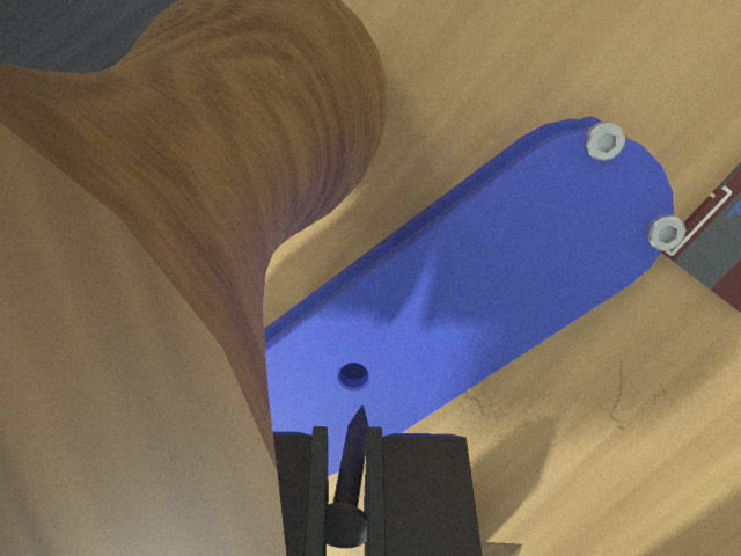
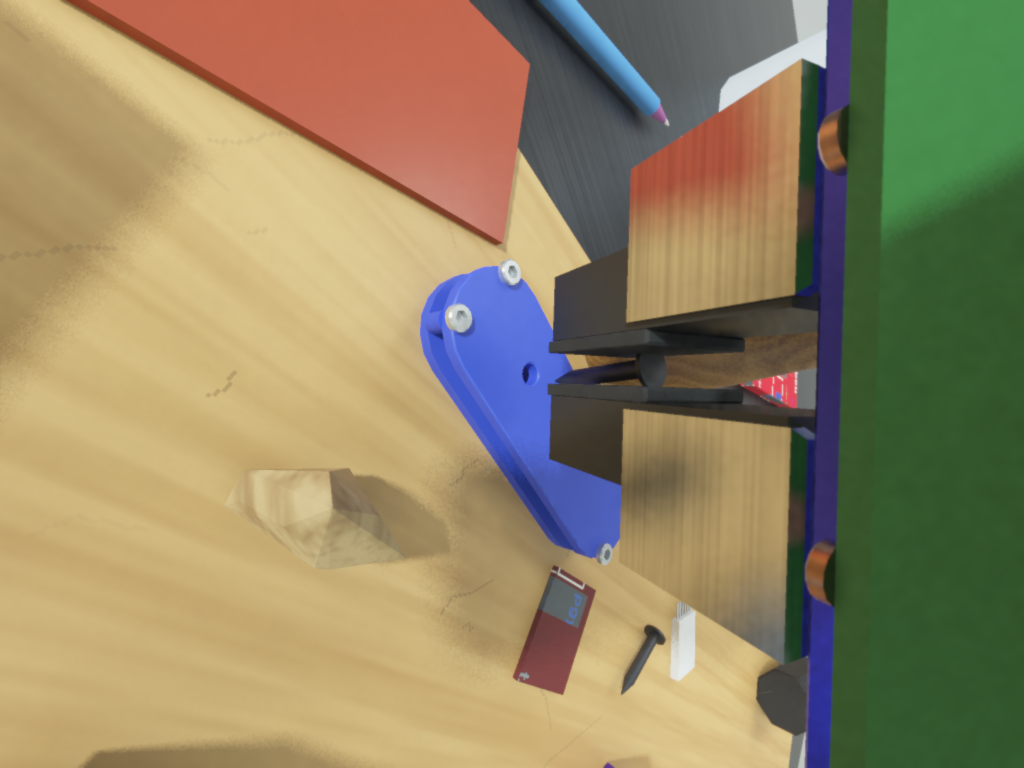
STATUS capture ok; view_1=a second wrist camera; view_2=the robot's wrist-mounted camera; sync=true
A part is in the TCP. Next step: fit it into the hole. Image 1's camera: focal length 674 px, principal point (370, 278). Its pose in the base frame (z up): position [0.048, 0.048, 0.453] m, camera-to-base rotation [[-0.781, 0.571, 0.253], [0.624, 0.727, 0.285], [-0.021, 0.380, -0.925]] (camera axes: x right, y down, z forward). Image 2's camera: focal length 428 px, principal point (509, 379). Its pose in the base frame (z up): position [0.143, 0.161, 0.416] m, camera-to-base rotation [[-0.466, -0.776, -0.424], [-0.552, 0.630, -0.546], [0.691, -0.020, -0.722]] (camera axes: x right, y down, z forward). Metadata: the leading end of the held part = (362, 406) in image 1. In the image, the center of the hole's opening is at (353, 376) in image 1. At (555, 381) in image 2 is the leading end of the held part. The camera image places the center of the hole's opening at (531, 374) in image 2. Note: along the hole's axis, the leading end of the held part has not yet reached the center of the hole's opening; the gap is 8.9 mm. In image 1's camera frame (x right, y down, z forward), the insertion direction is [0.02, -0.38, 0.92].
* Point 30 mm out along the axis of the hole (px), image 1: (345, 478)
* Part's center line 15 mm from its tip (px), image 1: (351, 467)
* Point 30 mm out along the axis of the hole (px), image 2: (636, 369)
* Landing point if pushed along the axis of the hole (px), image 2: (528, 381)
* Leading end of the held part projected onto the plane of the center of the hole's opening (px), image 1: (363, 380)
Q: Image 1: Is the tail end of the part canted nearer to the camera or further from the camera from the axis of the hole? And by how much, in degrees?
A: 7.1° further
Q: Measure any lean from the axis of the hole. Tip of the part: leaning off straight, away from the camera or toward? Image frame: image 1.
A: Toward
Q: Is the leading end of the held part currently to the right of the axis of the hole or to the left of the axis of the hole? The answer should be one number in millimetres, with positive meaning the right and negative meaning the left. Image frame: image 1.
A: 2
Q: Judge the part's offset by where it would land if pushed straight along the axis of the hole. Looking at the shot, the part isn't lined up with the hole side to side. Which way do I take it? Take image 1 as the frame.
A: Left
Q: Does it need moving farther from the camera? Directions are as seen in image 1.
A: No.
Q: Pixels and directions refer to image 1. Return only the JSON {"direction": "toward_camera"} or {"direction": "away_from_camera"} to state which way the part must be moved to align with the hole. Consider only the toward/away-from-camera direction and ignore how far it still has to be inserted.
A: {"direction": "toward_camera"}
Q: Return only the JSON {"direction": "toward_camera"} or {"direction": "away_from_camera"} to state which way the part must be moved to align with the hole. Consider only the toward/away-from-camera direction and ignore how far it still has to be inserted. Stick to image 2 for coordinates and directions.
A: {"direction": "away_from_camera"}
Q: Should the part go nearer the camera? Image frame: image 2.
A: No
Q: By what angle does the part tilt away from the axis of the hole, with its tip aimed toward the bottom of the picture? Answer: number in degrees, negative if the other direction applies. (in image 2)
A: 4.8
